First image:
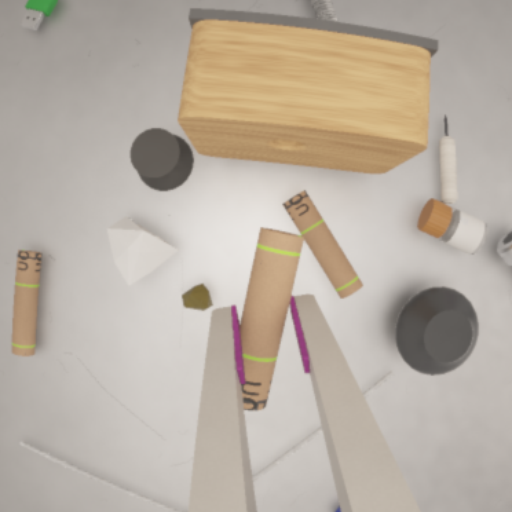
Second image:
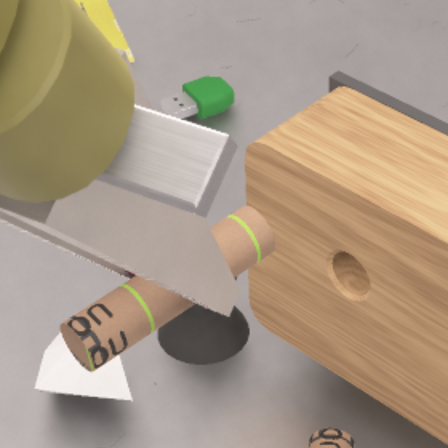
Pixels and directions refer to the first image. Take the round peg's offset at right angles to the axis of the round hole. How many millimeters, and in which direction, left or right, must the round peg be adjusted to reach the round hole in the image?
1.3 mm, left

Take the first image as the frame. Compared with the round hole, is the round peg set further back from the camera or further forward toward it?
Further forward

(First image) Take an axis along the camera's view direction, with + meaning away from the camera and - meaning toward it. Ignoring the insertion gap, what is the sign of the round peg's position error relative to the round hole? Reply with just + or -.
-

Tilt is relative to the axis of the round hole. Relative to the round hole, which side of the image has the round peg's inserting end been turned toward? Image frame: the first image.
Right

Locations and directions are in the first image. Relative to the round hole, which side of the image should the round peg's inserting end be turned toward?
Left

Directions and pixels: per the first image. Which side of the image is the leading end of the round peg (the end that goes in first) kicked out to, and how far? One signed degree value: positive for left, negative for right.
-7°

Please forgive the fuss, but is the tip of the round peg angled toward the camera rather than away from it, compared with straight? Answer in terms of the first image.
Yes

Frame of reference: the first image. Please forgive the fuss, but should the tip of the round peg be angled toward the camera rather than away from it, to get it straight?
No
